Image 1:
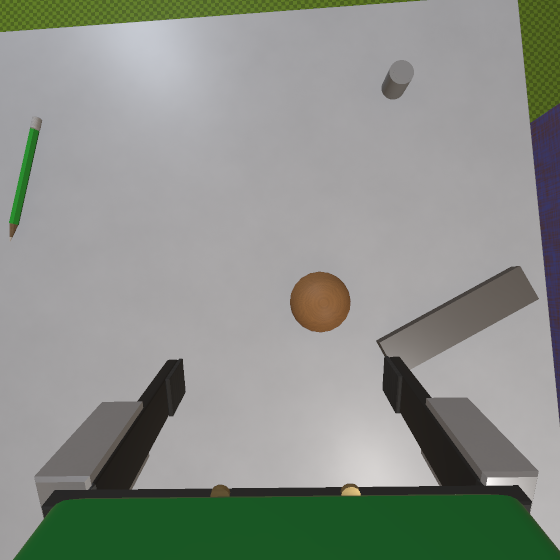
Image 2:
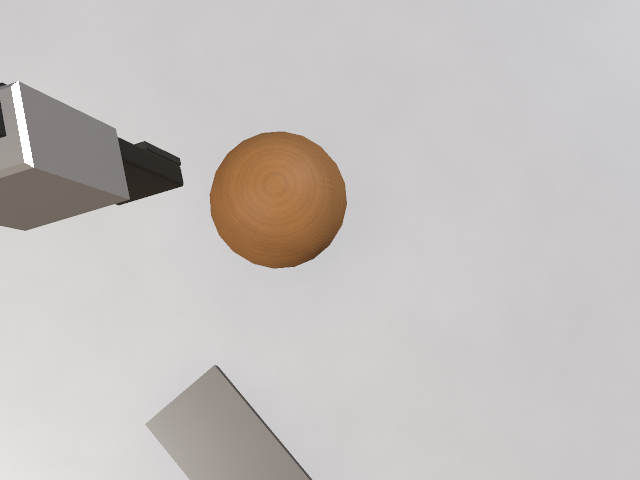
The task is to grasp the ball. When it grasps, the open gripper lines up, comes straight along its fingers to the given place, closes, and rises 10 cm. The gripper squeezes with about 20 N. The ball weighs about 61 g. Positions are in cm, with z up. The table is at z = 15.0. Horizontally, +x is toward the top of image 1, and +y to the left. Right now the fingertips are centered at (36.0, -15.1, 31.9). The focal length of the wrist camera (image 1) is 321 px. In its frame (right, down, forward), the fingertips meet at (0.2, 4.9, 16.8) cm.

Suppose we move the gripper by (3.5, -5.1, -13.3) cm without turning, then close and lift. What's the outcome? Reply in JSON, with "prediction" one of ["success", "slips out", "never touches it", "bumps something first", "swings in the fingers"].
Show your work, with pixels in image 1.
Open fingertips: (281, 300) and (392, 298)
Their height above the table: 3.6 cm
Way in: clear.
The fingers overlap it by 2.2 cm from their tips.
Width at the pads: 5.5 cm
Once gripped, the pads press on it about 10° from head-on.
Weight: about 61 g
Center of mass: (320, 301)
The pads can hold that.
Answer: {"prediction": "success"}

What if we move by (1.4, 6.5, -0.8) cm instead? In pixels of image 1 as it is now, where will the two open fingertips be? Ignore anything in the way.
(71, 345) and (259, 342)

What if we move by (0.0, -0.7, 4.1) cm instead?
(171, 402) and (434, 399)

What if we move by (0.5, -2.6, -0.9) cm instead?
(236, 361) and (425, 359)

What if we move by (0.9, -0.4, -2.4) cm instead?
(203, 349) and (376, 347)

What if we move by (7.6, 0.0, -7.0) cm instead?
(213, 248) and (352, 246)

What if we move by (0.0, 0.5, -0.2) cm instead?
(175, 374) and (372, 371)

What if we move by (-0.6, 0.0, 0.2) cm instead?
(182, 389) and (384, 386)
